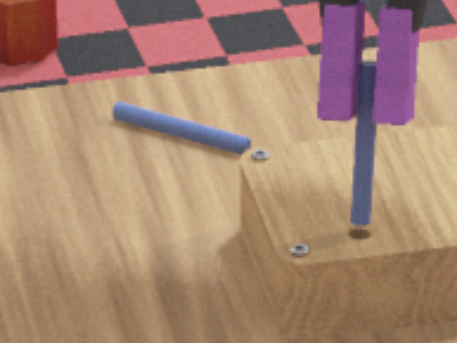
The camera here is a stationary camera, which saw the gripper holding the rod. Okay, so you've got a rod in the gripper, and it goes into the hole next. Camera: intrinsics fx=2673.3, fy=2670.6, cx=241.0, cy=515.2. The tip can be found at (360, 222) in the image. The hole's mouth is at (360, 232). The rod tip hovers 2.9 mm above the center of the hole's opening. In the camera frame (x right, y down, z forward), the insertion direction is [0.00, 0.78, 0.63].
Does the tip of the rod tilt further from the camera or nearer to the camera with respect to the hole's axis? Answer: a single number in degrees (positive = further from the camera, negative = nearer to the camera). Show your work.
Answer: If it were straight, the rod would be seen about 57° from end-on
It's seen about 65° from end-on
Its rear end leans 65 - 57 = 8° further from the camera, so its tip points nearer to the camera
=> -8
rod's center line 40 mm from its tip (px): (369, 75)
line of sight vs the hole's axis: 57°
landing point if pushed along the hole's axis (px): (360, 232)
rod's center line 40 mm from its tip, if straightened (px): (364, 84)
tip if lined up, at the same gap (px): (360, 222)
